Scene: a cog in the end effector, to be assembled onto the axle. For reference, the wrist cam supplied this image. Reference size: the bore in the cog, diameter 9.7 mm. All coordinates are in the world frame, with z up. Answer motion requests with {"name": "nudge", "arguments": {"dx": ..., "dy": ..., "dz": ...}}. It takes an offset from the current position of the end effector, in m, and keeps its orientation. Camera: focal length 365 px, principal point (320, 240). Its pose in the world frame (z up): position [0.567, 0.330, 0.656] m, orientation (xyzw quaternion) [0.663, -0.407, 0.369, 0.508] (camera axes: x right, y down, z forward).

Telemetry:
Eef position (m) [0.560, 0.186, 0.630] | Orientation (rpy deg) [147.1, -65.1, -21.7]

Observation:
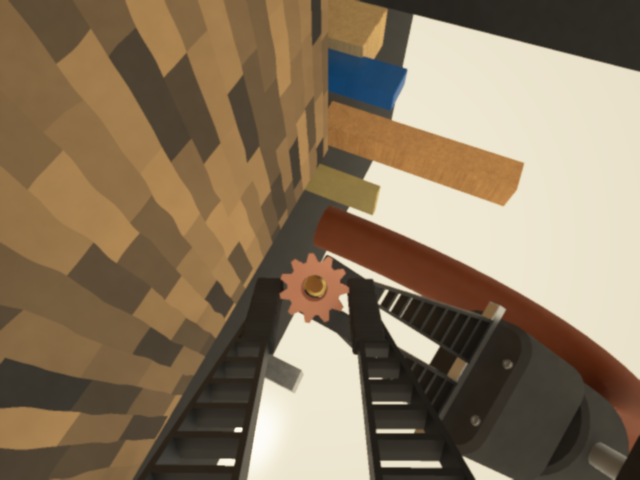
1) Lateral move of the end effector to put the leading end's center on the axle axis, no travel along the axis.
{"name": "nudge", "arguments": {"dx": 0.000, "dy": 0.000, "dz": 0.000}}
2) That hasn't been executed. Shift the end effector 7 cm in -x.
{"name": "nudge", "arguments": {"dx": -0.070, "dy": 0.000, "dz": 0.000}}
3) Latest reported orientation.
[147.1, -65.1, -21.7]
